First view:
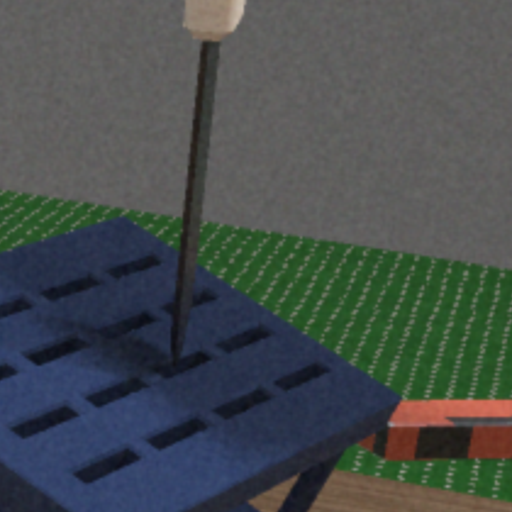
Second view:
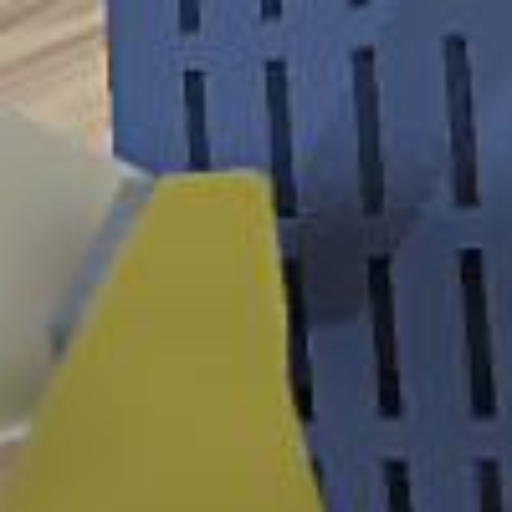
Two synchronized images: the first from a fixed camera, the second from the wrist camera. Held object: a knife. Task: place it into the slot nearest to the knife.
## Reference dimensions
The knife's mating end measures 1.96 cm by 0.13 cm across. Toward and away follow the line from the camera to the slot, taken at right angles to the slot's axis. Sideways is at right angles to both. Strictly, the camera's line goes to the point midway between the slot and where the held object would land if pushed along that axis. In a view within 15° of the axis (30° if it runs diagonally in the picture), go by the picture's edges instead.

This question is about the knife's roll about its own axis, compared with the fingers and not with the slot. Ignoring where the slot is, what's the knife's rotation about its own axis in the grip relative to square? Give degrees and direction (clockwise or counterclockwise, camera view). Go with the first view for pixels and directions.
19° counterclockwise

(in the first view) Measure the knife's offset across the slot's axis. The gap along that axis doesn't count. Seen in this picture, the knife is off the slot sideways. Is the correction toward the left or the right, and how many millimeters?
Toward the right, 1.3 mm

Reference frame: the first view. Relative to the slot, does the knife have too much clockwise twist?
No.

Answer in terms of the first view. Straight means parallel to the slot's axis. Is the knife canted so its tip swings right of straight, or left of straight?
Right

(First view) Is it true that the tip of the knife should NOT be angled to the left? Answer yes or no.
no

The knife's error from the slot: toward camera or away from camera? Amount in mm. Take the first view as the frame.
Toward camera, 3.8 mm.

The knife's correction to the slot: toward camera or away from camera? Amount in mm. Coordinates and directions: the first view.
Away from camera, 3.8 mm.

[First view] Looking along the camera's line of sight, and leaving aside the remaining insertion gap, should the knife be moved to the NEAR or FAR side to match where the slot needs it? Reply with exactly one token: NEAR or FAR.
FAR
